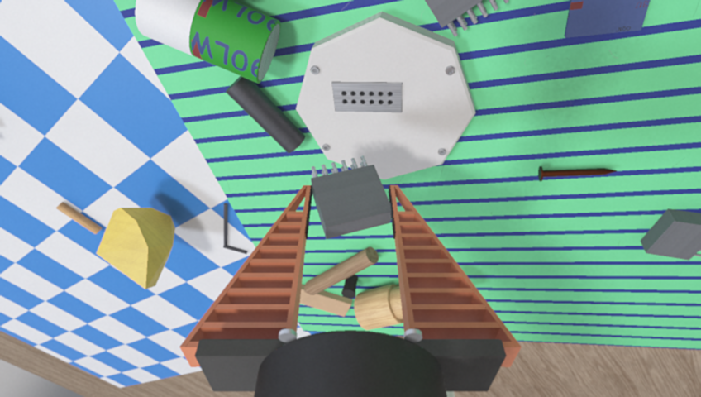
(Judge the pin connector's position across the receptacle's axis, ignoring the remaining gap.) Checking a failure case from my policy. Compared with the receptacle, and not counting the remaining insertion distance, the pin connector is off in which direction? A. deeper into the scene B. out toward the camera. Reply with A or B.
A
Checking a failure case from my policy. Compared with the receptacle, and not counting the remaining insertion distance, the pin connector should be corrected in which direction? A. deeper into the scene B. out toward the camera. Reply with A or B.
B
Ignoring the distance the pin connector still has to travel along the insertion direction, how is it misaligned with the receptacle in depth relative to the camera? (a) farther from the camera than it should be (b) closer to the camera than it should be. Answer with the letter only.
a
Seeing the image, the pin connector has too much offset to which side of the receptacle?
The left
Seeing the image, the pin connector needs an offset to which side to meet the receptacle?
The right
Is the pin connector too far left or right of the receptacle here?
left
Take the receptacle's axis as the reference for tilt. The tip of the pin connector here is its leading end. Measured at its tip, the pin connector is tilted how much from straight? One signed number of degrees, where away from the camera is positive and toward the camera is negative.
-8°
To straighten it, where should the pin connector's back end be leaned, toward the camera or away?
It should be leaned toward the camera.
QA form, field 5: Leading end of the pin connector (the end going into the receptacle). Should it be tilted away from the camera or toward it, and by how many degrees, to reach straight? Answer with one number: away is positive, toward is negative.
8°
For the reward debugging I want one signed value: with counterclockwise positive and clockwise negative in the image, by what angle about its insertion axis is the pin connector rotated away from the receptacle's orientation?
-6°
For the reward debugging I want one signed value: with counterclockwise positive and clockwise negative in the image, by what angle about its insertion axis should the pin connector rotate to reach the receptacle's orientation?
6°
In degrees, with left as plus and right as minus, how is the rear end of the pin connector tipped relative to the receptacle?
-29°
